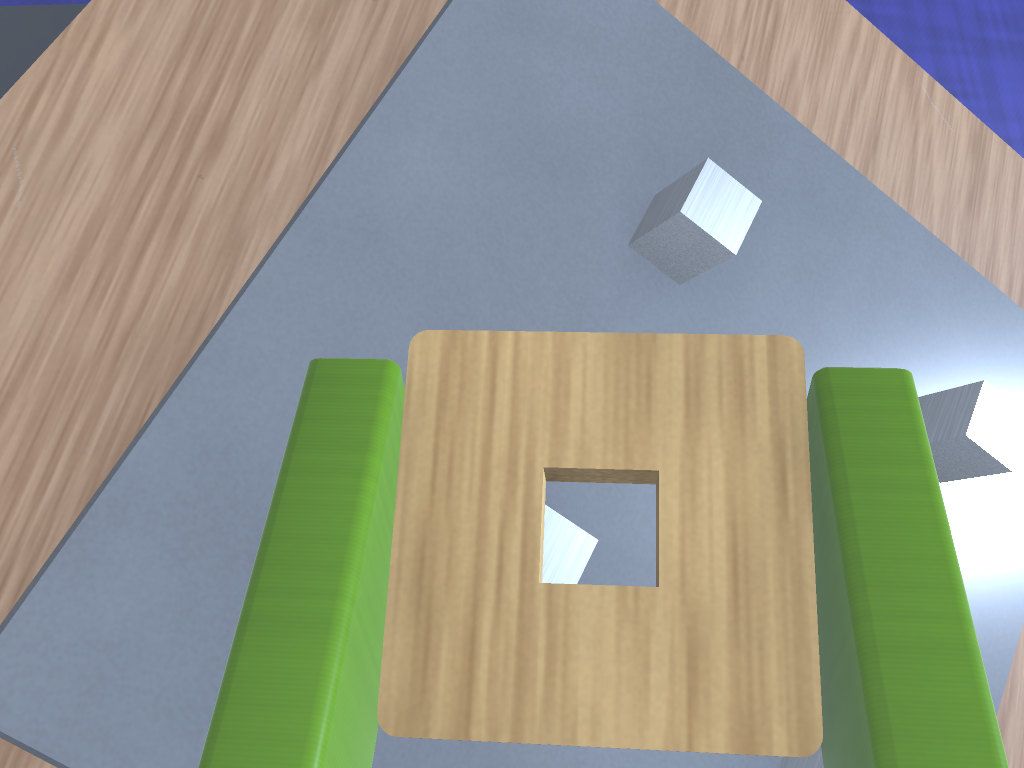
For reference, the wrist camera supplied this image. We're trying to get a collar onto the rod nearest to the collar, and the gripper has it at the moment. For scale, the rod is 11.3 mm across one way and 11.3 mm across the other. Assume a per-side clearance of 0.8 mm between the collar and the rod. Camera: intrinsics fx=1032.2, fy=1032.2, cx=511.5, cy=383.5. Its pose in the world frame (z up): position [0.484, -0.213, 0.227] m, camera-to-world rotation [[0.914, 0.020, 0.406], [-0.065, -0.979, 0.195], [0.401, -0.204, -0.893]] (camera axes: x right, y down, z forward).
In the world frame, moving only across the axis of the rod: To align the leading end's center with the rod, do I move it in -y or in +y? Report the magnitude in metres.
0.0011 m -y
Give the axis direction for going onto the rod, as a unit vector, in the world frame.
[0.00, 0.00, -1.00]
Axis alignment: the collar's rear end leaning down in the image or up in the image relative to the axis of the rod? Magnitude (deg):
10.6° up
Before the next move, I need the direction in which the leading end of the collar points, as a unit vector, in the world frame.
[0.46, -0.15, -0.88]
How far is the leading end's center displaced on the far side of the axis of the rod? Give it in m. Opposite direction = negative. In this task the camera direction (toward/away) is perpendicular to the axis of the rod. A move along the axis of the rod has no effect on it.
-0.0012
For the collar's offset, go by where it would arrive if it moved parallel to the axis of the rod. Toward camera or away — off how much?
1.2 mm toward the camera.
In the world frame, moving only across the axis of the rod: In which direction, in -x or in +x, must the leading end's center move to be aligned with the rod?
+x
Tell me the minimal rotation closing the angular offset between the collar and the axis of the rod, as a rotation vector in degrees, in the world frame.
[9, 27, 0]
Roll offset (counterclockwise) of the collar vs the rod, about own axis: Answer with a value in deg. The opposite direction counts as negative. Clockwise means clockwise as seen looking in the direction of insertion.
25.5
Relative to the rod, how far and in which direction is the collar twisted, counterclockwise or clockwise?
It's twisted 25.5° counterclockwise.
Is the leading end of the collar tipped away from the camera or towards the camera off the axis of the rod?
away
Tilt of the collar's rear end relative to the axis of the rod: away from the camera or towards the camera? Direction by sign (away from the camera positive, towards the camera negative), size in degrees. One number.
-26.9
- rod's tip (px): (546, 554)
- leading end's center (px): (599, 537)
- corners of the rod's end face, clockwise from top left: (531, 495), (598, 540), (562, 614), (492, 570)
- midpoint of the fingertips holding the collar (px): (602, 418)
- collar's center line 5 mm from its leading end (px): (599, 528)
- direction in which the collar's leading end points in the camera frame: [0.08, 0.33, 0.94]
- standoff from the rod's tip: 0.0172 m
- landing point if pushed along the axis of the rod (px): (537, 546)
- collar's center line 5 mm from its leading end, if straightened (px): (620, 534)
